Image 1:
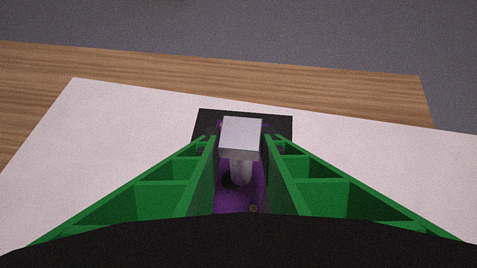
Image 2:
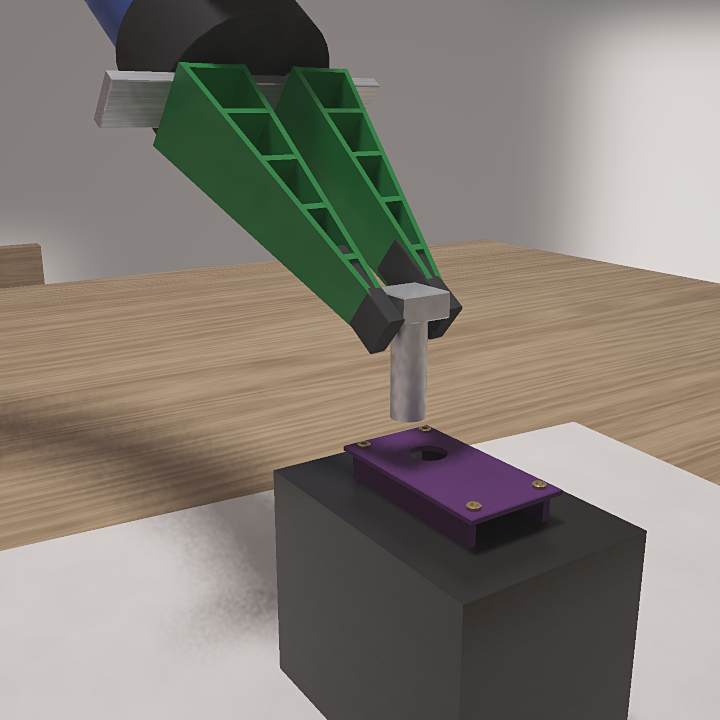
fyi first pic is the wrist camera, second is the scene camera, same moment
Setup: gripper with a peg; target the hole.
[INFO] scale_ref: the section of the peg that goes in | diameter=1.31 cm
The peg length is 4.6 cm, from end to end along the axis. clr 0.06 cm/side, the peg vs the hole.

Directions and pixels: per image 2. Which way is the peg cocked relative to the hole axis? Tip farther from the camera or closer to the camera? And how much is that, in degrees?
0°
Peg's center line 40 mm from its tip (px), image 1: (240, 139)
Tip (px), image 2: (407, 416)
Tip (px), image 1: (241, 175)
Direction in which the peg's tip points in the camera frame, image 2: [0.00, 0.96, 0.28]
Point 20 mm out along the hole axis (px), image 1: (230, 165)
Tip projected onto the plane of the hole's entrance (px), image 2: (407, 454)
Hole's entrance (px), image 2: (428, 453)
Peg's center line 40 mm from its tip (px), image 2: (409, 307)
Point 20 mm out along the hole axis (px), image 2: (429, 401)
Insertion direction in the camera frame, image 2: [0.00, 0.96, 0.28]
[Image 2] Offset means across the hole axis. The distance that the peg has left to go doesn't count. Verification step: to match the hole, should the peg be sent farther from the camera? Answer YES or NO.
YES
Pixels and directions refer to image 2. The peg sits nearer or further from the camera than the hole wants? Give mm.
Nearer, 2 mm.
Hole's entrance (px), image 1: (231, 179)
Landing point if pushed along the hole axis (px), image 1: (241, 185)
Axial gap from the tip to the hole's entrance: 15 mm
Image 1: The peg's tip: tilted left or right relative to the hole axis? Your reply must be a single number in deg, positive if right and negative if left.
0
